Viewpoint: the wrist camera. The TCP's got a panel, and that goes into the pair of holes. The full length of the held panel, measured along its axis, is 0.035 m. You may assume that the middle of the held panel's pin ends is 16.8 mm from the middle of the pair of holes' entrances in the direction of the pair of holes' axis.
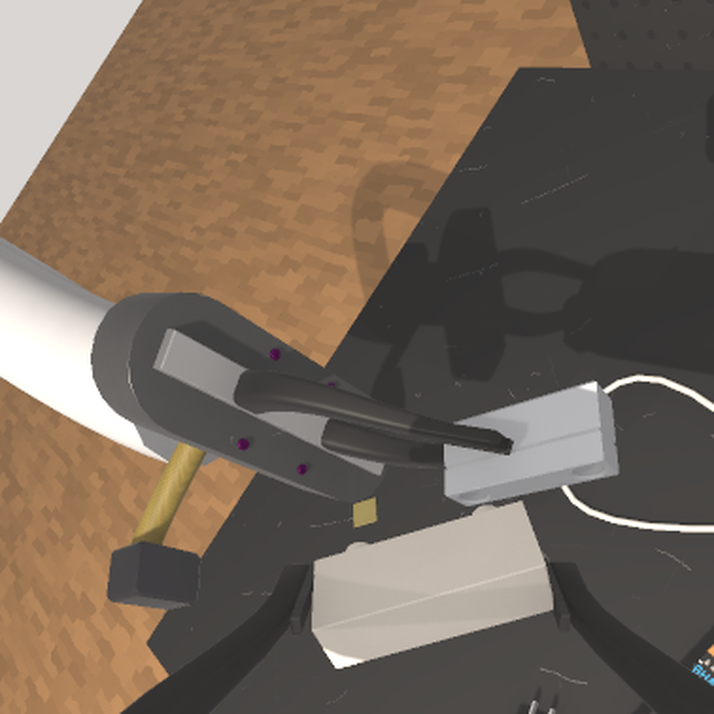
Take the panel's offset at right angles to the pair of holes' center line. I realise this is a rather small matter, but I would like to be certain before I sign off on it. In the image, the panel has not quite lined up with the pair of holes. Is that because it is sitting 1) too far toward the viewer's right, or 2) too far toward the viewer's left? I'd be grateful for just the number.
2

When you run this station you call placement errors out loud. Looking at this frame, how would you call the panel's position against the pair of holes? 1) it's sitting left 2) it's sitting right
1

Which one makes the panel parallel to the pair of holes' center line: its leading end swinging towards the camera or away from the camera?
towards

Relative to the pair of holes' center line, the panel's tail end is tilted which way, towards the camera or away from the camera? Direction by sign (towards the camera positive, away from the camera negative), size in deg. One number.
+33

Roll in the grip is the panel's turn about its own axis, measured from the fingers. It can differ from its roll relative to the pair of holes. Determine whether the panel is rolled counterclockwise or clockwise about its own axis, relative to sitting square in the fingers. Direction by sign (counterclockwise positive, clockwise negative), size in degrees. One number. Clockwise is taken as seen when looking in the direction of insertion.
+15

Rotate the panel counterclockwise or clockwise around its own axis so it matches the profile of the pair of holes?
counterclockwise

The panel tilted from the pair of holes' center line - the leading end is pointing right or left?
left

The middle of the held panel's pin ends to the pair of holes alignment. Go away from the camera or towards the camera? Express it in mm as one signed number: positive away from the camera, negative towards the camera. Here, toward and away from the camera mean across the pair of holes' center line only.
+7.4

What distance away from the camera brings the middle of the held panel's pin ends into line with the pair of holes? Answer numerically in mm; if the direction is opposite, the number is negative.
+7.4
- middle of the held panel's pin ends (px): [422, 533]
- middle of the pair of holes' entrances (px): [528, 485]
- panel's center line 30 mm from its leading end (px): [433, 605]
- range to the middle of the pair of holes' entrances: 20.0 cm
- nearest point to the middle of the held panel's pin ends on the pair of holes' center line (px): [531, 536]
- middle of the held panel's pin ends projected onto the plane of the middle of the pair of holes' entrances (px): [421, 481]
